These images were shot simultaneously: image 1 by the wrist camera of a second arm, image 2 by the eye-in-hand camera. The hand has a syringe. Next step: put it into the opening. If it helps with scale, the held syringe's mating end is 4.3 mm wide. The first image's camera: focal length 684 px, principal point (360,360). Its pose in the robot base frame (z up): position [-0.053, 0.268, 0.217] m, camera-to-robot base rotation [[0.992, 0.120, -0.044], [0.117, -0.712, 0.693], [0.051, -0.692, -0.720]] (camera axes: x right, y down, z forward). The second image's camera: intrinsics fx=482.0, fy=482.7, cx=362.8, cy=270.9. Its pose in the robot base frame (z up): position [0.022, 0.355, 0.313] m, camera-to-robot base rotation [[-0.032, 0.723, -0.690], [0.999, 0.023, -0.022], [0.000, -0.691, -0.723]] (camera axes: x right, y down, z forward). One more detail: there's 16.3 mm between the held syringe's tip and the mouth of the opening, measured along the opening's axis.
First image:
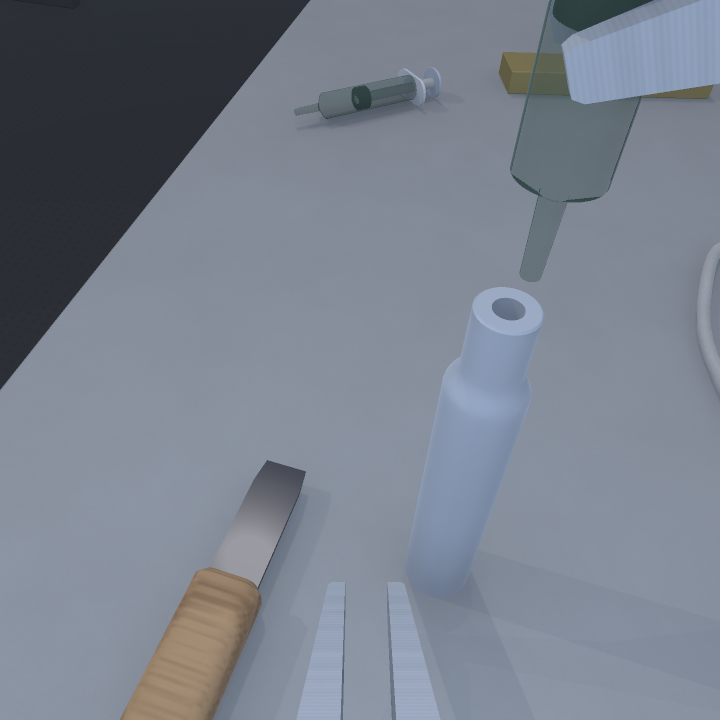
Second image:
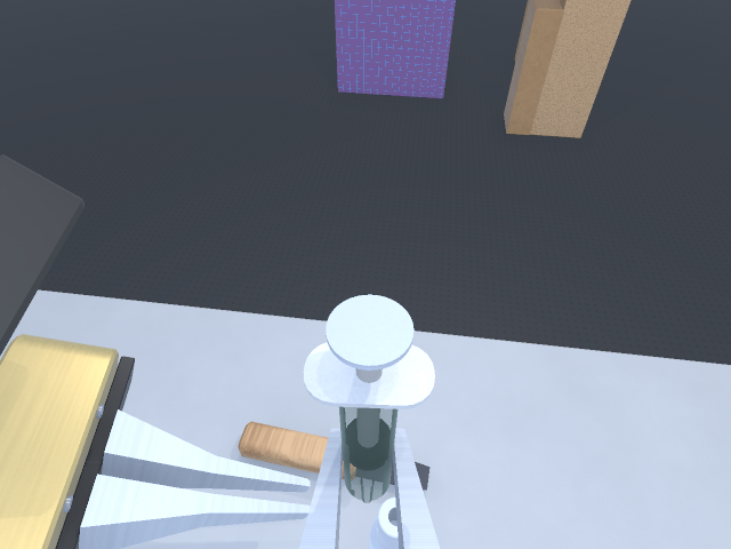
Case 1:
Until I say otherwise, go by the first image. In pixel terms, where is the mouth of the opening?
(508,308)
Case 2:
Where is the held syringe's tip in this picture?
(530,275)
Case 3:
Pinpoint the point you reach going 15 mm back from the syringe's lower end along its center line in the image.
(554,191)
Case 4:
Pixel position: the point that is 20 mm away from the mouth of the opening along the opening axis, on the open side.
(534,217)
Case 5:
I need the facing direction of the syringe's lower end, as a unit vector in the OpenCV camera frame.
[-0.05, 0.69, 0.72]
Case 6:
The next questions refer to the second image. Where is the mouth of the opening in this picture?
(397,516)
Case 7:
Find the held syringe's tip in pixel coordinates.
(367,497)
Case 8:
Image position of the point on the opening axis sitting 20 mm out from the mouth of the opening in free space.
(400,496)
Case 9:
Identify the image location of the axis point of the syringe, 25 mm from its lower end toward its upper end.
(367,467)
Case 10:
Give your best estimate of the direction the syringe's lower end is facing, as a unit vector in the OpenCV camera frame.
[0.00, 0.69, 0.72]
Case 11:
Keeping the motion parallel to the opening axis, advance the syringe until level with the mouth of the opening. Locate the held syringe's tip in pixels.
(366,514)
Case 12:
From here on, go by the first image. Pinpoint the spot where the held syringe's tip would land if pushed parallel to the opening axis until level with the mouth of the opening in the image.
(508,348)
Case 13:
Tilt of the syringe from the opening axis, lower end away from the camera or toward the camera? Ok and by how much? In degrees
0 deg
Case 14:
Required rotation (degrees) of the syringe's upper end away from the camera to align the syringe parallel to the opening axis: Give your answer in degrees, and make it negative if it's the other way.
0
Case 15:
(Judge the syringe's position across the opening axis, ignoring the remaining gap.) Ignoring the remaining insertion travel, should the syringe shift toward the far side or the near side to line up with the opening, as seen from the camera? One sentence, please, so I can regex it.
It should shift toward the far side.
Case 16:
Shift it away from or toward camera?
Away
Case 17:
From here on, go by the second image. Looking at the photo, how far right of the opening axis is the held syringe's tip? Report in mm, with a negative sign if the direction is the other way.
-10.5
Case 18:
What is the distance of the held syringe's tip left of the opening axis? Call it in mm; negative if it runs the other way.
+10.5
